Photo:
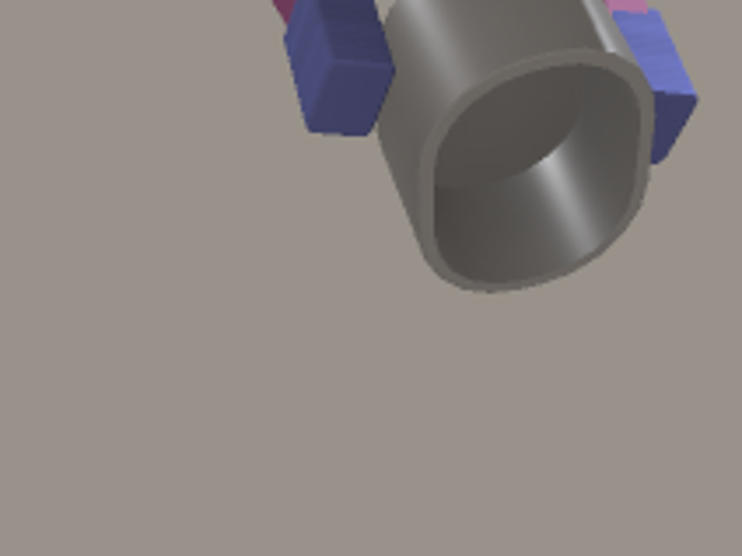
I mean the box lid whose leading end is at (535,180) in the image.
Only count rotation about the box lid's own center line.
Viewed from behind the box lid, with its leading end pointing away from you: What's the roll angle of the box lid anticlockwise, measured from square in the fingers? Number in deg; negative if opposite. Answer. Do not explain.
-21
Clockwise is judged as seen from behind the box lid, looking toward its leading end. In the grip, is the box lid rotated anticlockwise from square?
No
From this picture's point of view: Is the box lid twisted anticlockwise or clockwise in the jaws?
Anticlockwise
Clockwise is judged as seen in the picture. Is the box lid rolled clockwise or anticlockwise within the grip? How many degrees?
Anticlockwise, 21 degrees
